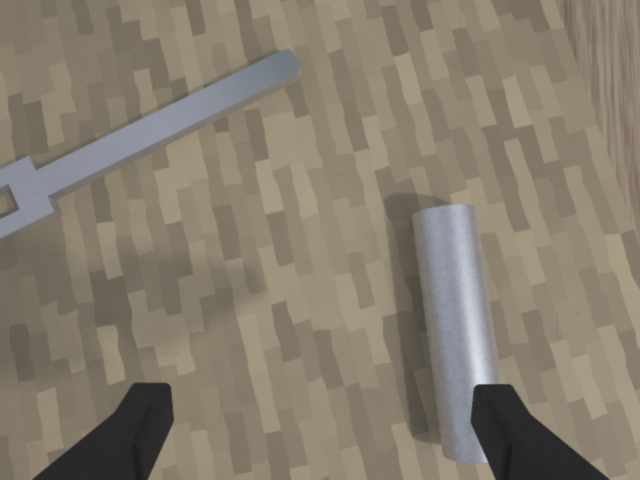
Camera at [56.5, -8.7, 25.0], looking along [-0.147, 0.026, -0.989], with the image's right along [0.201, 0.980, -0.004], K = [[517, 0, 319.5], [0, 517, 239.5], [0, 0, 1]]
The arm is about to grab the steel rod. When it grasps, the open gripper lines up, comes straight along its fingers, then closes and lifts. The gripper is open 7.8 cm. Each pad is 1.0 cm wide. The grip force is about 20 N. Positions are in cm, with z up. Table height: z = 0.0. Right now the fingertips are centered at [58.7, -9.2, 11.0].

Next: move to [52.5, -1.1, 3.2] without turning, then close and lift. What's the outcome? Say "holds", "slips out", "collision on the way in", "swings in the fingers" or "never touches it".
never touches it

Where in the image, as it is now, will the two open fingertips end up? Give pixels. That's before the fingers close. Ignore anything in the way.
[385, 188] and [566, 188]

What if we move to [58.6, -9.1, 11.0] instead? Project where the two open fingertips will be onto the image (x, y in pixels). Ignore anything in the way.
[176, 396] and [474, 398]

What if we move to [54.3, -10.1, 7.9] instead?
[152, 260] and [387, 261]

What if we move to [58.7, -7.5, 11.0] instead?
[234, 390] and [532, 391]

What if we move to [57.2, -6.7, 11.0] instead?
[254, 326] and [546, 327]

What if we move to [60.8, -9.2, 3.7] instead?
[234, 427] and [431, 428]
